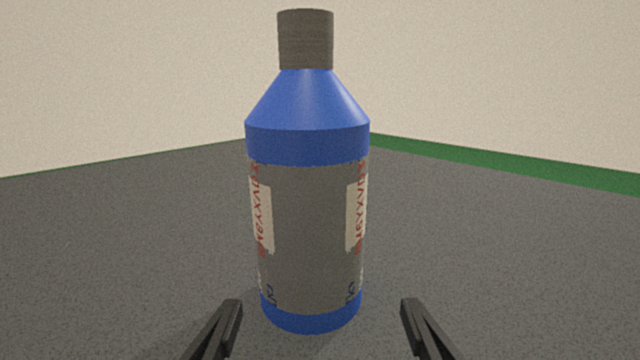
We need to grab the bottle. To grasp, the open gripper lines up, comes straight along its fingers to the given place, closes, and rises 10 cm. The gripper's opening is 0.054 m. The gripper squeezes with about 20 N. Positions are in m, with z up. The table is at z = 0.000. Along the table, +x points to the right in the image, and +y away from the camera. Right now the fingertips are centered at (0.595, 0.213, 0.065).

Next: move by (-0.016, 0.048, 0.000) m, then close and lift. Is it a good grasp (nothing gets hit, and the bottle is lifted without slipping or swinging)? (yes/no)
no

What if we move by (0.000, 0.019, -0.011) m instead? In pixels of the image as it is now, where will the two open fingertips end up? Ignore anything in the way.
(256, 295) and (385, 294)

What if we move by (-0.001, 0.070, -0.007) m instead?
(272, 225) and (365, 225)

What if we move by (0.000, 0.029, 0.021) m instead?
(255, 214) and (385, 213)

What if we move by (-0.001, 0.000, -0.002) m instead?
(241, 312) and (396, 311)

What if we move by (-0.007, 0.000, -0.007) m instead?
(225, 323) and (378, 322)

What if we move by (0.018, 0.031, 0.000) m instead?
(301, 254) and (422, 253)
